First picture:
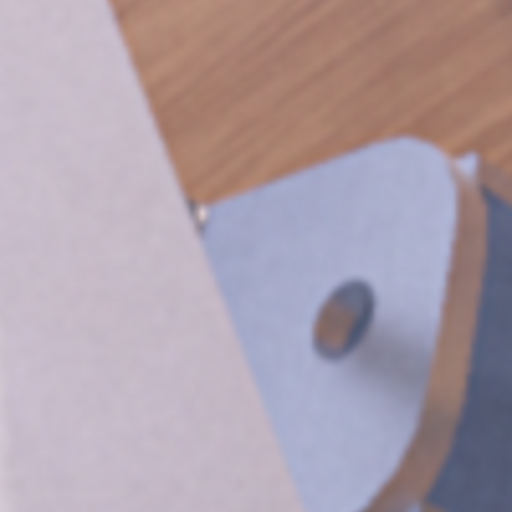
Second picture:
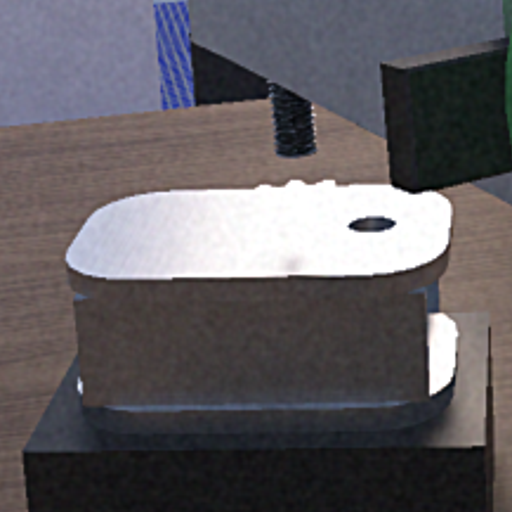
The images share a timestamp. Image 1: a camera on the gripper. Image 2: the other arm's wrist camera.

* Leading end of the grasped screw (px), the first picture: (184, 238)
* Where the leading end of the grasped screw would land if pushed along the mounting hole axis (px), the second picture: (300, 212)
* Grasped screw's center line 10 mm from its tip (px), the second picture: (291, 100)
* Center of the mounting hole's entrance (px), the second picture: (372, 224)
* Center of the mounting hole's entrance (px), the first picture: (342, 319)
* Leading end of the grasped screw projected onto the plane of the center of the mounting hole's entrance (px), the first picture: (266, 286)
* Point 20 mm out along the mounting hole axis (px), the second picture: (366, 117)
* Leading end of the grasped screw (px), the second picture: (296, 153)
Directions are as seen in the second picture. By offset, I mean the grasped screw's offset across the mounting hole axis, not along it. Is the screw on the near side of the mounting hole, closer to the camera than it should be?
No
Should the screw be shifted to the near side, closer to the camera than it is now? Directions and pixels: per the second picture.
Yes
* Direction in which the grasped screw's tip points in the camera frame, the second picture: [0.08, 0.98, 0.16]
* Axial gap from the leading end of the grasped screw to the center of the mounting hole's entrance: 11.5 mm
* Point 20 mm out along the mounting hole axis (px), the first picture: (189, 228)
